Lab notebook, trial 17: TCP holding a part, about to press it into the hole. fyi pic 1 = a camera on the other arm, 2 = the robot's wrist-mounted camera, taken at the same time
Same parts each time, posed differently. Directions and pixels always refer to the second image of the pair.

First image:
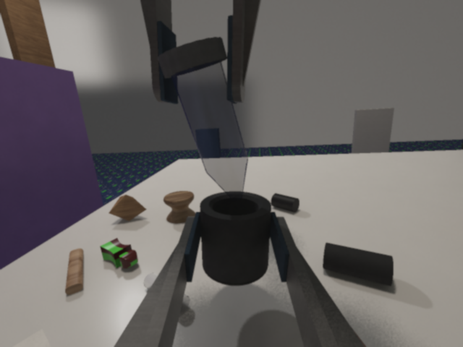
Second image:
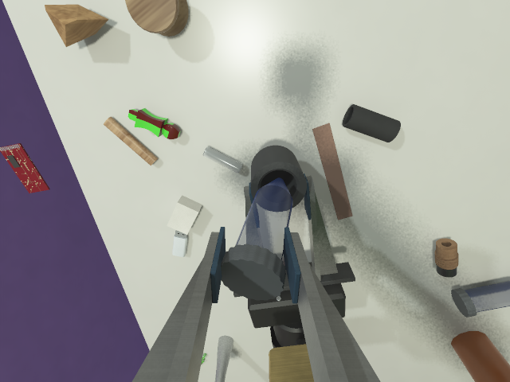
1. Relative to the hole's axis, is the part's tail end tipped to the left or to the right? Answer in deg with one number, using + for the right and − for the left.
-16.5
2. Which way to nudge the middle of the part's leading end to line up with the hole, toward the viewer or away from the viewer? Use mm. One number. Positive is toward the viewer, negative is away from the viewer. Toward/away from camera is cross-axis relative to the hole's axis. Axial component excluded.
-6
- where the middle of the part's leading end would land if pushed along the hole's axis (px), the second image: [279, 180]
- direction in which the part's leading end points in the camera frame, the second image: [0.24, -0.59, 0.77]

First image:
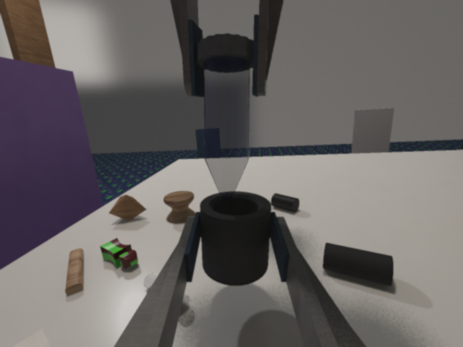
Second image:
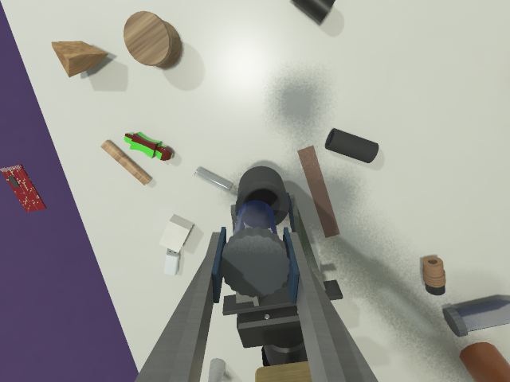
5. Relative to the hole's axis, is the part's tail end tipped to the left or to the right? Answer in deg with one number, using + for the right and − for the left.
-0.7
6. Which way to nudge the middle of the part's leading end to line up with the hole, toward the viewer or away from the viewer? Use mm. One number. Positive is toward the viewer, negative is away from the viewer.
-1
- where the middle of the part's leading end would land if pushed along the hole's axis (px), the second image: [255, 205]
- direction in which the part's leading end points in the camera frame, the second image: [0.01, -0.26, 0.97]

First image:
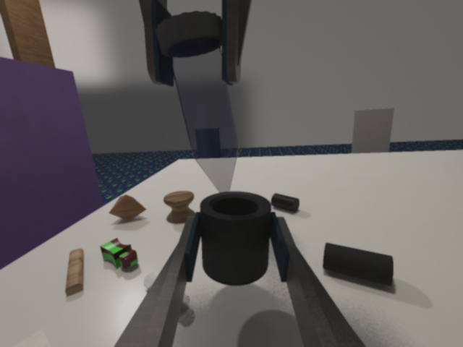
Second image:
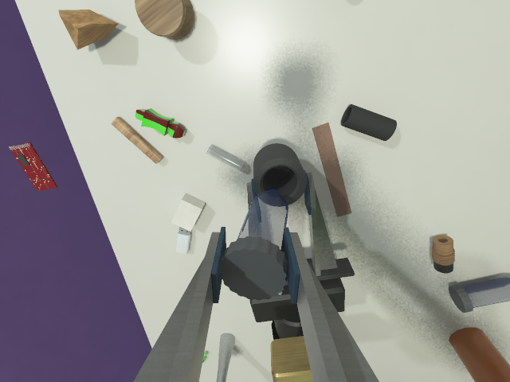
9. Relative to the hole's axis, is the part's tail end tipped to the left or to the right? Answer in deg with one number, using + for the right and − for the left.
-10.9
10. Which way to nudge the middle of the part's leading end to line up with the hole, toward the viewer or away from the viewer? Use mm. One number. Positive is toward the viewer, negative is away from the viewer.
2
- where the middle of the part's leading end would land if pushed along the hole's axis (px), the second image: [272, 187]
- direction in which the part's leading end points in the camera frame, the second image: [0.18, -0.45, 0.88]

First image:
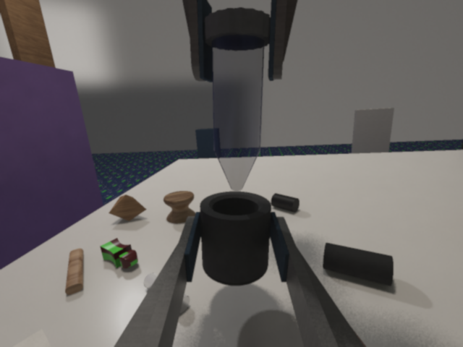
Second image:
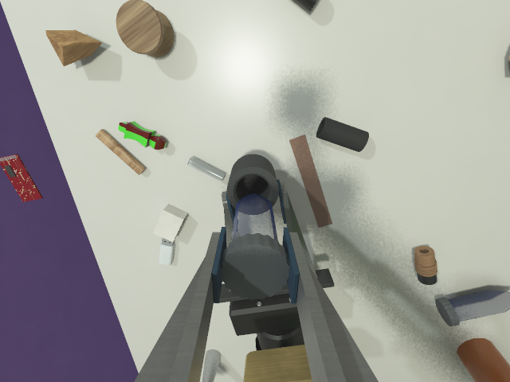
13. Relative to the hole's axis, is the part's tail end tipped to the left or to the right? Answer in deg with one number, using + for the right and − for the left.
0.2
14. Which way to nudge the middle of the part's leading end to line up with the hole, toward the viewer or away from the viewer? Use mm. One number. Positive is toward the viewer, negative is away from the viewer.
1
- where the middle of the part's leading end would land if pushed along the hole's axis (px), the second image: [253, 192]
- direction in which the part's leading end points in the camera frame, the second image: [-0.01, -0.39, 0.92]

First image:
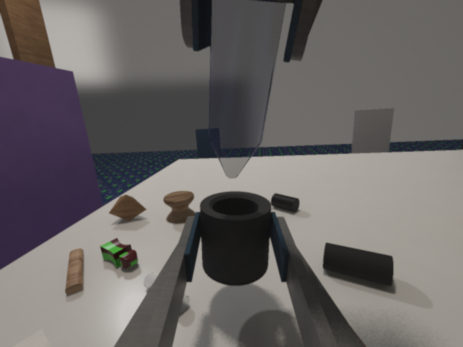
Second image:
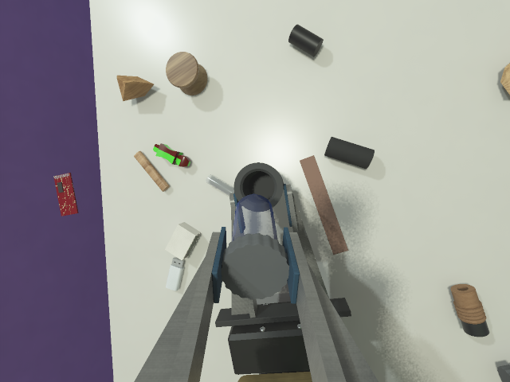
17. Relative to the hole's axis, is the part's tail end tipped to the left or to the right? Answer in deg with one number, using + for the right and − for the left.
7.5
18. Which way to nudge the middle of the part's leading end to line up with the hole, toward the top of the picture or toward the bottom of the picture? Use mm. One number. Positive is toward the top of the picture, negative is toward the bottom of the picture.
7
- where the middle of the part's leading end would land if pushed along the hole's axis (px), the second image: [256, 195]
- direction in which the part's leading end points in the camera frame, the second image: [-0.01, -0.39, 0.92]
